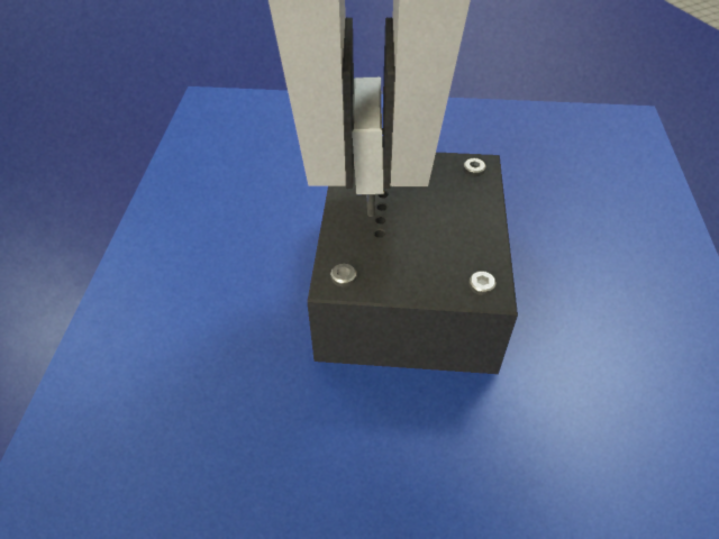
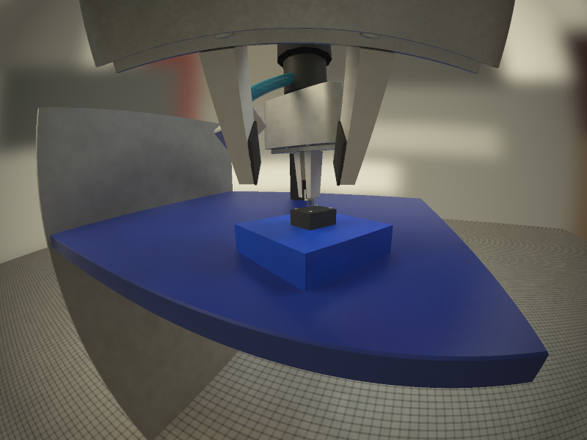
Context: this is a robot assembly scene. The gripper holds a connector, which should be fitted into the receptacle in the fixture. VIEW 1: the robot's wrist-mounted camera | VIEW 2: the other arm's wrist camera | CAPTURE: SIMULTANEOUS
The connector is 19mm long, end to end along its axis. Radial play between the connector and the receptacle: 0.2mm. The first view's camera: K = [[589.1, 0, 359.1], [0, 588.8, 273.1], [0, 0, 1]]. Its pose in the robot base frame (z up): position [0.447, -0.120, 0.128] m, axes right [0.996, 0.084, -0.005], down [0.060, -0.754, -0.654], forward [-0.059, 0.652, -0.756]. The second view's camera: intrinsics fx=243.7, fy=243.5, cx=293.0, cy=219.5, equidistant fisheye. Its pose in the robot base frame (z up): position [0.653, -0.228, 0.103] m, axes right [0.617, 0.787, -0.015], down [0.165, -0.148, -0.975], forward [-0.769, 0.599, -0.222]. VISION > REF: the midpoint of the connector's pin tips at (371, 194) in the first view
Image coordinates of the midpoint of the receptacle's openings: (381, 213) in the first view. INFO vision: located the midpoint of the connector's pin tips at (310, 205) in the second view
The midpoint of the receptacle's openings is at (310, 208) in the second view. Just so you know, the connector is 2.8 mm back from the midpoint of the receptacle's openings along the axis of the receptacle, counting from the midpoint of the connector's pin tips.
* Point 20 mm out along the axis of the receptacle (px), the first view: (384, 121)
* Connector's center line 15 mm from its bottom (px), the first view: (368, 125)
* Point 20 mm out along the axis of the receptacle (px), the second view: (310, 191)
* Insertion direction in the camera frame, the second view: [0.02, 0.98, 0.22]
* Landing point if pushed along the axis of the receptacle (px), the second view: (310, 207)
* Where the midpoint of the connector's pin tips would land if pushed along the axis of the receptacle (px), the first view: (371, 205)
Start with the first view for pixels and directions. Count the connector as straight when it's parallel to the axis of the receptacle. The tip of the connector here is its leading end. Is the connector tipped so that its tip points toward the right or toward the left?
Its tip points toward the right.
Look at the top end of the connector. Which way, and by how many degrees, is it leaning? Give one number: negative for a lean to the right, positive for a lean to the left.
+3°
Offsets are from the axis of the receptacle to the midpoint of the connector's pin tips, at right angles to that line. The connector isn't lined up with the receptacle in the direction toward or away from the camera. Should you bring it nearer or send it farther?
Nearer
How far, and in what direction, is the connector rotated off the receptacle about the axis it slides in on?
4 degrees counterclockwise
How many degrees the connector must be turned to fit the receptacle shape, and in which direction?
4° clockwise
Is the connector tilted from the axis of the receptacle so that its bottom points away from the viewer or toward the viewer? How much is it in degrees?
0°
